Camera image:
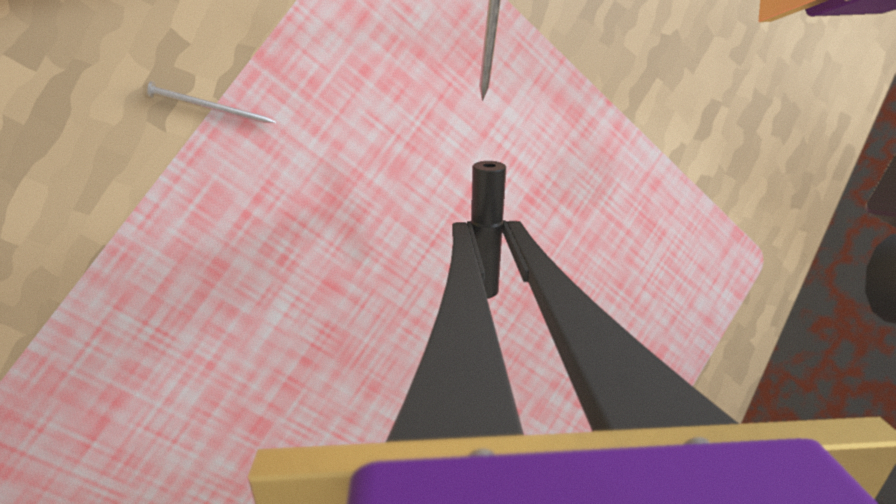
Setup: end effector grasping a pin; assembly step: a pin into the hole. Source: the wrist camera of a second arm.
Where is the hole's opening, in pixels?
[489, 165]

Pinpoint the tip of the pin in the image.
[482, 100]

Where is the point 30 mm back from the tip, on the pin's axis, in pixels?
[494, 5]

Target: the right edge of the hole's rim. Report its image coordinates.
[496, 165]

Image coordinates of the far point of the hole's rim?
[489, 163]

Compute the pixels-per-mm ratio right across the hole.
2.8

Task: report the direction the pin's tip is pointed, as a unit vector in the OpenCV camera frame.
[-0.06, 0.68, 0.73]

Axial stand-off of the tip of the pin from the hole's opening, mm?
22.6 mm

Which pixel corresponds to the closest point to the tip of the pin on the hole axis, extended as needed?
[492, 100]

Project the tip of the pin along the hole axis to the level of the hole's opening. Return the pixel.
[480, 165]

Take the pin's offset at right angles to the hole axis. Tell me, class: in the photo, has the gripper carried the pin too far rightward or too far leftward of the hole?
It has carried it too far leftward.

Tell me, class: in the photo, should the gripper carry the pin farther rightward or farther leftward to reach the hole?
It should carry it farther rightward.

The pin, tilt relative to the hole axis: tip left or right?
left

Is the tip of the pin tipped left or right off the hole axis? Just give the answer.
left

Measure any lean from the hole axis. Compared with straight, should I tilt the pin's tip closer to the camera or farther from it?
Closer to the camera.

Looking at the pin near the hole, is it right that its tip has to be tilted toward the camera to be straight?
Yes

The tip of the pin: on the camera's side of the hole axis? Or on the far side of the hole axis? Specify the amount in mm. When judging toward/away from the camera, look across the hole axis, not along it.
camera's side, 0.5 mm
